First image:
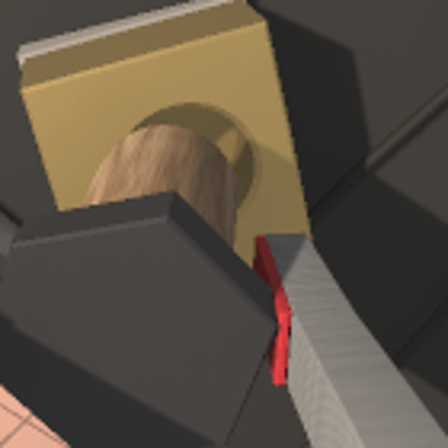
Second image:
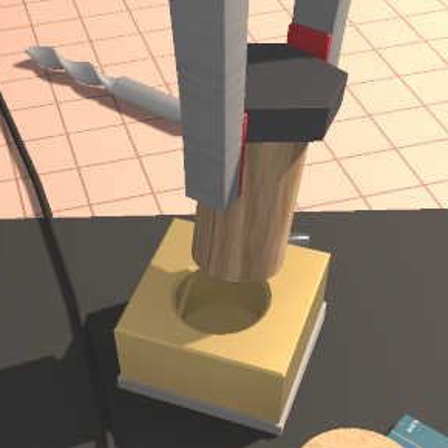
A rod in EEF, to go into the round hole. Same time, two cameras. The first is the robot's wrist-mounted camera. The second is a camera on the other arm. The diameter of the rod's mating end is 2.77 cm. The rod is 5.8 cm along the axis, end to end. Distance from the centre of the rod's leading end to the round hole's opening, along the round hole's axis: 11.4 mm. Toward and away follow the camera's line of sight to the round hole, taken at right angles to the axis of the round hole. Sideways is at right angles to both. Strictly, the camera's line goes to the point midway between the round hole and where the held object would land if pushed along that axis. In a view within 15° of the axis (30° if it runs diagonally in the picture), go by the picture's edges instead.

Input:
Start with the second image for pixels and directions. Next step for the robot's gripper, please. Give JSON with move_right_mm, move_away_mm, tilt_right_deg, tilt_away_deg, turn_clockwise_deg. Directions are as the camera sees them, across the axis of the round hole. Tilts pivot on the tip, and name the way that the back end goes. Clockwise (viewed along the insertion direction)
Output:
{"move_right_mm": -4.6, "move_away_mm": -4.1, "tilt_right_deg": -7, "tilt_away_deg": -11, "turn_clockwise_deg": 0}
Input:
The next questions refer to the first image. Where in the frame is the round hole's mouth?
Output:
(188, 174)
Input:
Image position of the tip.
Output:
(167, 189)
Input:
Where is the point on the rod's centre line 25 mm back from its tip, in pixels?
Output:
(152, 245)
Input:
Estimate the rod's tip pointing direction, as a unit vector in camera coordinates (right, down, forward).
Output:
[0.18, -0.32, 0.93]
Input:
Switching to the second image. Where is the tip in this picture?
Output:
(236, 260)
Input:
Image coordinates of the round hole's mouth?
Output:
(220, 295)
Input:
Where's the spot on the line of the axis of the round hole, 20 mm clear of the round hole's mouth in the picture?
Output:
(220, 250)
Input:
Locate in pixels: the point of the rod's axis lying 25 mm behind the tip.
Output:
(248, 187)
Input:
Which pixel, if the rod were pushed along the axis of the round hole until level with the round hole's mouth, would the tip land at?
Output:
(235, 285)
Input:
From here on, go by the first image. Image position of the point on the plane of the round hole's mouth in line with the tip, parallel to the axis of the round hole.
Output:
(160, 168)
